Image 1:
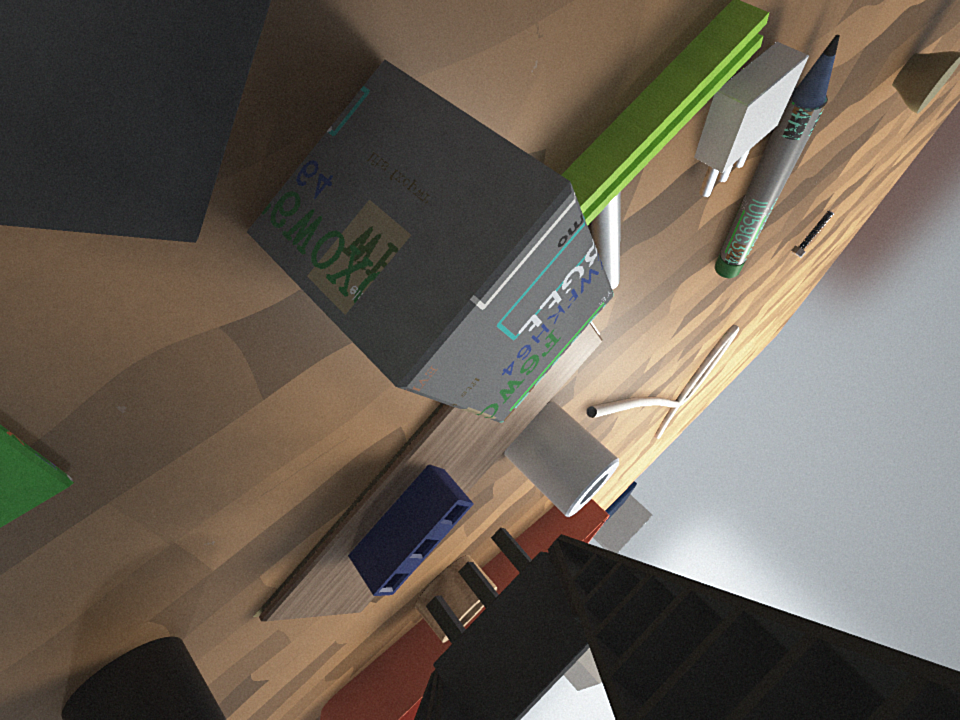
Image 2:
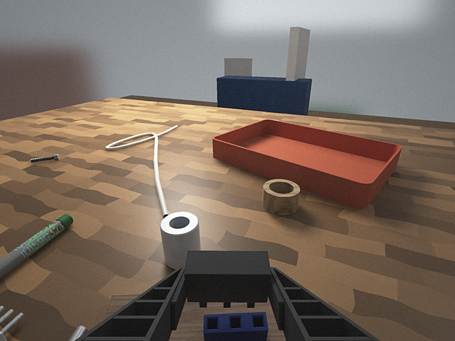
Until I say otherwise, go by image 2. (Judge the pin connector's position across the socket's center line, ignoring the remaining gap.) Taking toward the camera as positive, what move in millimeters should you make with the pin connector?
4.0 mm
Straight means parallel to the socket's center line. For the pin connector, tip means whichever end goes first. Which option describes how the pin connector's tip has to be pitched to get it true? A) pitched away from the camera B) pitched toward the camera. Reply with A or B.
A
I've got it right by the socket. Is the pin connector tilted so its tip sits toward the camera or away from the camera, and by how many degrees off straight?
Tip toward the camera, 2°
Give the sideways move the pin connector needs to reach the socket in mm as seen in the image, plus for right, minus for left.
+4.5 mm
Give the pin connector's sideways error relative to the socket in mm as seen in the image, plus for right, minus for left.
-4.5 mm
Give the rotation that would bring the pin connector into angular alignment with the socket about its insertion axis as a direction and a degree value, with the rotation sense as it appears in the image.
anticlockwise 3 deg
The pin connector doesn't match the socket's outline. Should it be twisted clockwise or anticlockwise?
anticlockwise
